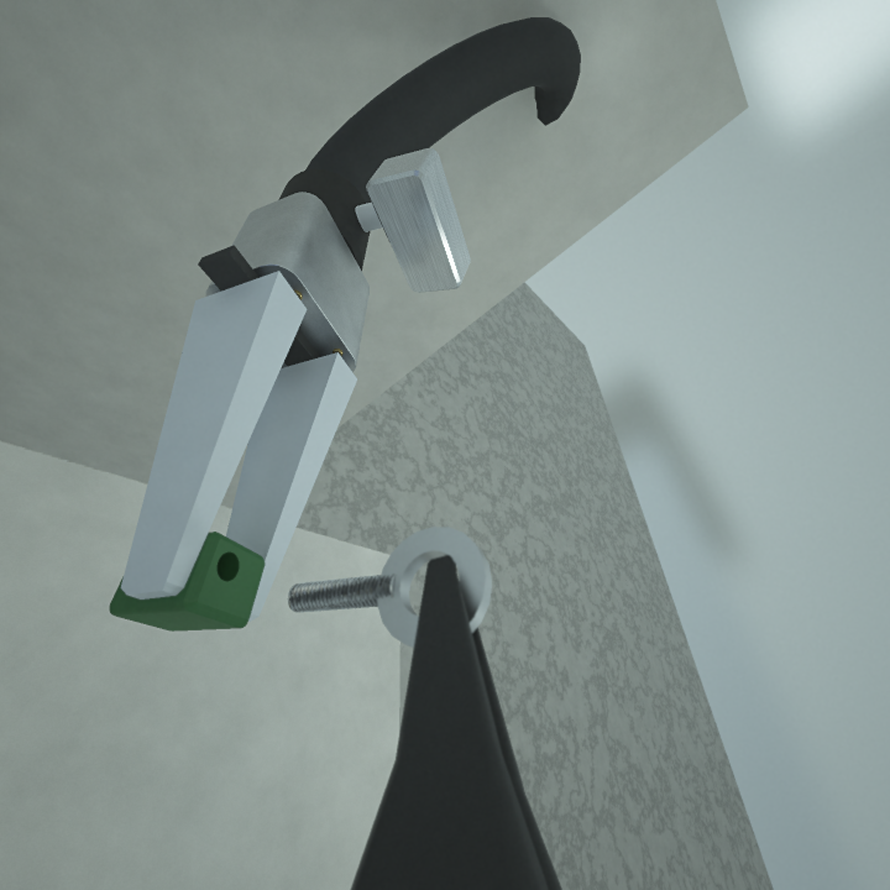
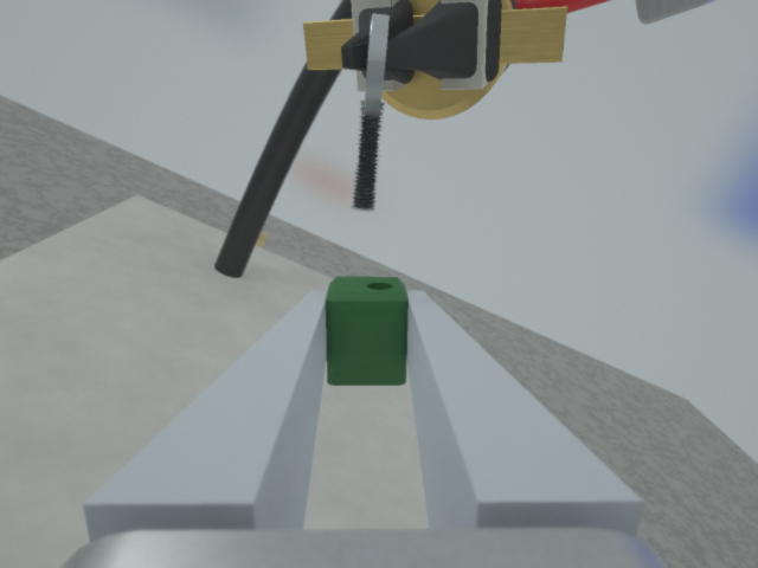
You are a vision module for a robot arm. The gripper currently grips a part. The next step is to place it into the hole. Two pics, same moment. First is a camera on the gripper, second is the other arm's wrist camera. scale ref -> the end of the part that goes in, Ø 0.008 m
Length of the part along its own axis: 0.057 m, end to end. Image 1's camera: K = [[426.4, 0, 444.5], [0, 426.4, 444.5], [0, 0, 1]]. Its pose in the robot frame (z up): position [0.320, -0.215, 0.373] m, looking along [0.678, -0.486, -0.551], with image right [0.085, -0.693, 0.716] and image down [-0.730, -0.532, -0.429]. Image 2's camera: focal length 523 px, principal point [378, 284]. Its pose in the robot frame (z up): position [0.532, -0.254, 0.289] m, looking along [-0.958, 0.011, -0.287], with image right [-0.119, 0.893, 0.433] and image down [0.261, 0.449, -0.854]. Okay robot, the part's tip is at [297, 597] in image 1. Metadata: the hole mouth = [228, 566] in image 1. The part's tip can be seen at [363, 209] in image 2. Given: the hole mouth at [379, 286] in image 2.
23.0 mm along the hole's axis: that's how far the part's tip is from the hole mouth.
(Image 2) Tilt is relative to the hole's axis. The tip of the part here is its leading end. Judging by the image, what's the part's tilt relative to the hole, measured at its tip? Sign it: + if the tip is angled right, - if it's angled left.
-5°

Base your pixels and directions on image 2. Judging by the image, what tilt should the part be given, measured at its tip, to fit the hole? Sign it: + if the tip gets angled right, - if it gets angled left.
5°

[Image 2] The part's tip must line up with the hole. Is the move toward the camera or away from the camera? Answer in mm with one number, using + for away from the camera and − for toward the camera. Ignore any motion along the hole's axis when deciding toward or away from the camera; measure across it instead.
-8.9

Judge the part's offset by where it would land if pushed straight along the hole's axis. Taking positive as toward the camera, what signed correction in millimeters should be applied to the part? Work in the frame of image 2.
+8.9 mm
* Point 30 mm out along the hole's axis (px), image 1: [314, 558]
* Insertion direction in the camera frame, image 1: [-0.94, 0.16, 0.29]
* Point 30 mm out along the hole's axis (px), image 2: [380, 190]
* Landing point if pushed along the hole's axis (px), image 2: [363, 278]
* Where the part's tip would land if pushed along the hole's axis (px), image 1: [231, 602]
